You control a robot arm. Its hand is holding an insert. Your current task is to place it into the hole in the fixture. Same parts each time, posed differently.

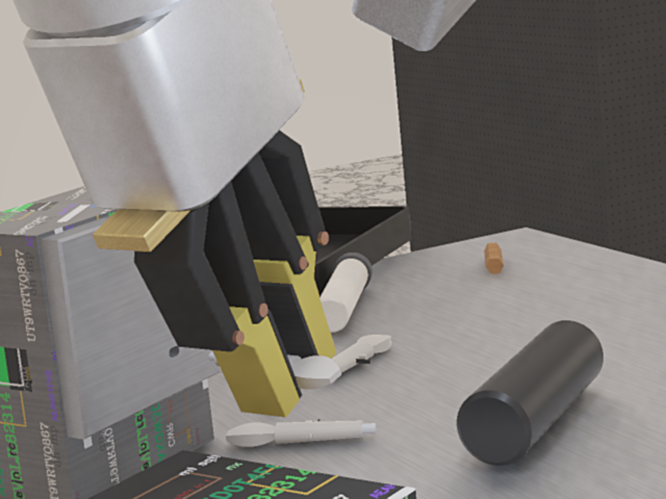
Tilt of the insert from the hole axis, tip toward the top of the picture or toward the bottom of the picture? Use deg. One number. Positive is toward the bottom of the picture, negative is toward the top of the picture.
-3

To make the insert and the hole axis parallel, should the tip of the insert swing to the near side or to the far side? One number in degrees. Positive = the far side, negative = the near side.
-6

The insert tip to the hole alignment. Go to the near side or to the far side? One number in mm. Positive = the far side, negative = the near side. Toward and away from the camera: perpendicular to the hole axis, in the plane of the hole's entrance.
4.0

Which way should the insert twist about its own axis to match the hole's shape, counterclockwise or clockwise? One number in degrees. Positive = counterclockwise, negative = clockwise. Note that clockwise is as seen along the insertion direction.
-16
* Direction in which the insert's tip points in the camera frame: [-0.76, -0.08, 0.64]

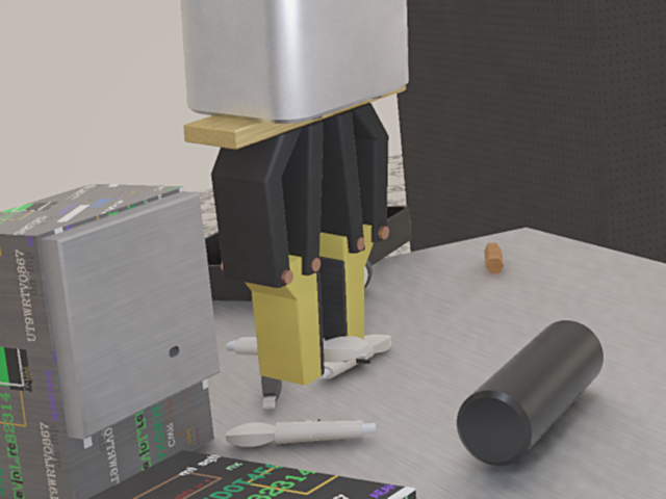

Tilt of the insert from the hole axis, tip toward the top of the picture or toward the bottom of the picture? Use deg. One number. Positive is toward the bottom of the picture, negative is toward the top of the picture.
3

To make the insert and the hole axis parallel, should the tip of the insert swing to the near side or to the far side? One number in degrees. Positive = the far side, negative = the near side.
-1

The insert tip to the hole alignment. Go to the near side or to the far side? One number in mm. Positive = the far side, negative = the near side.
3.6

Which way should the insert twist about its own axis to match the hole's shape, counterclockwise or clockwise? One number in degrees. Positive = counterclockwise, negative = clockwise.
-2
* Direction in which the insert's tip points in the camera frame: [-0.82, 0.01, 0.57]

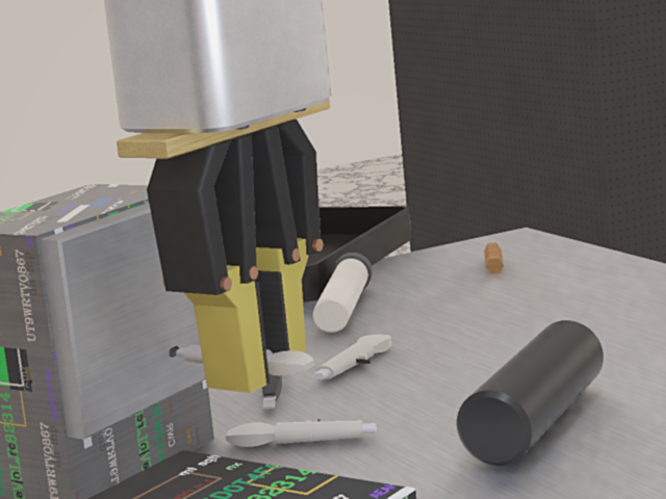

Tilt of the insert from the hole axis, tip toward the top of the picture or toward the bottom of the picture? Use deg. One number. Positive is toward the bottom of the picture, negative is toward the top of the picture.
0

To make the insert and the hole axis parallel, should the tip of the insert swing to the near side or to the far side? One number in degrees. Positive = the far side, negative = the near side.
0

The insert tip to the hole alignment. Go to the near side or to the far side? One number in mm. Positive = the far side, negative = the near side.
0.0

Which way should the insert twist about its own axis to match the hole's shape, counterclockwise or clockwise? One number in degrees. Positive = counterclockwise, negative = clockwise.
0
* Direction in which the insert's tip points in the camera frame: [-0.83, -0.04, 0.55]
